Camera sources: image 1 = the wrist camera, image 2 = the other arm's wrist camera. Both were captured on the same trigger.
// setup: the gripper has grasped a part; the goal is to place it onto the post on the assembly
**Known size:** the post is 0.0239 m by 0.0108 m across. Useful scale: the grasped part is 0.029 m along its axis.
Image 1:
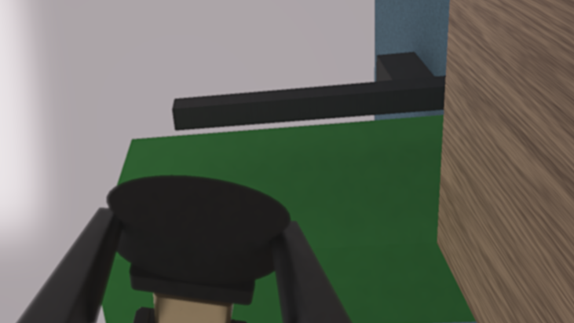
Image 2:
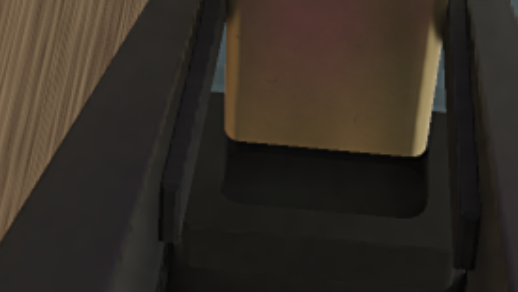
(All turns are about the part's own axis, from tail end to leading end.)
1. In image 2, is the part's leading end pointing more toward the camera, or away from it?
toward
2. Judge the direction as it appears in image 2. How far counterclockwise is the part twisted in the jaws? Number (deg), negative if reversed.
4
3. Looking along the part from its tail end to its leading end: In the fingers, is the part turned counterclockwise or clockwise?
clockwise
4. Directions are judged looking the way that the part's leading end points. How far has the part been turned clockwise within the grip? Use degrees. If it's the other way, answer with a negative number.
4
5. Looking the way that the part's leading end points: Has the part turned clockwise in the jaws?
yes
